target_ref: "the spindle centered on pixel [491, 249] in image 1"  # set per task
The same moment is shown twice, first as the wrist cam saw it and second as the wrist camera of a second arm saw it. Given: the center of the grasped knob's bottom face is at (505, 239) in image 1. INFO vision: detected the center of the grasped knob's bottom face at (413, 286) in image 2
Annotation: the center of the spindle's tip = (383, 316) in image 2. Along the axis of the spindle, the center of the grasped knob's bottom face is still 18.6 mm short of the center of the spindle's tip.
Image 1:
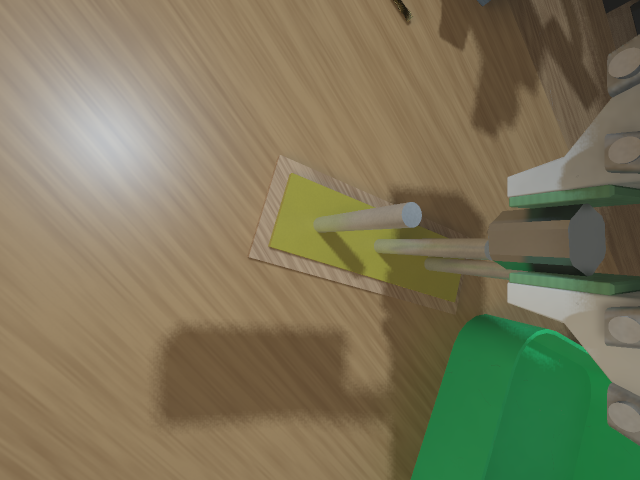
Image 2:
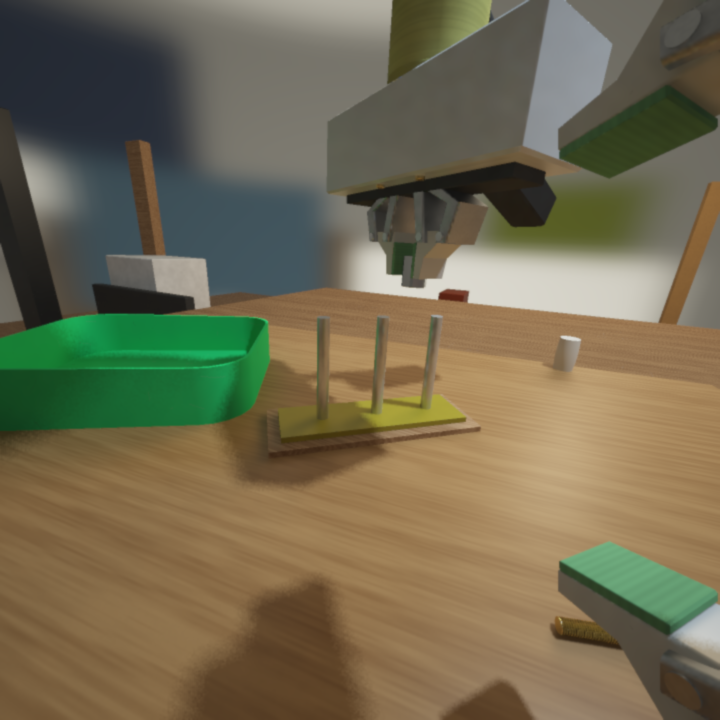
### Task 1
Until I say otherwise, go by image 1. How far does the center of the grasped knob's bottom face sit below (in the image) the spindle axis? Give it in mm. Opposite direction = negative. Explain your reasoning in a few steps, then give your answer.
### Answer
Leading end at (505, 239), spindle at (491, 249)
Gap along the axis ≈ 18.6 mm
Pushed straight on, it lands at (451, 239)
Its miss has a component of 8.7 px up in the image
Scale that way ≈ 2.89 px/mm
Offset = 8.7 / 2.89 = 3.0 mm
Answer: -3.0
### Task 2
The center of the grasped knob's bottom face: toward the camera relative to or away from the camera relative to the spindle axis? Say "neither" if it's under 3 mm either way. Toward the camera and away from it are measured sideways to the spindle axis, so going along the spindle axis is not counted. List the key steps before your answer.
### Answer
Image 1: leading end at (505, 239), spindle at (491, 249)
Image 2: leading end at (413, 286), spindle at (383, 316)
Let g be the gap along the axis, d the offset away from image 1's camera, and s the offset downward in image 1
s ≈ -3.0 mm
In image 1 it looks 3.3 mm out along the axis: 0.81 g + 0.59 d + 0.01 s = 3.3
In image 2 it looks 20.1 mm out along the axis: 0.98 g - 0.12 d + 0.16 s = 20.1
Solving: g = 18.6 mm, d = -19.8 mm
Answer: Toward
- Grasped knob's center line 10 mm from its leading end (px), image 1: (545, 239)
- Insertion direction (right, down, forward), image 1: [-0.42, 0.00, 0.91]
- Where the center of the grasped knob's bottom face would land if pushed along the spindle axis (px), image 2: (410, 315)
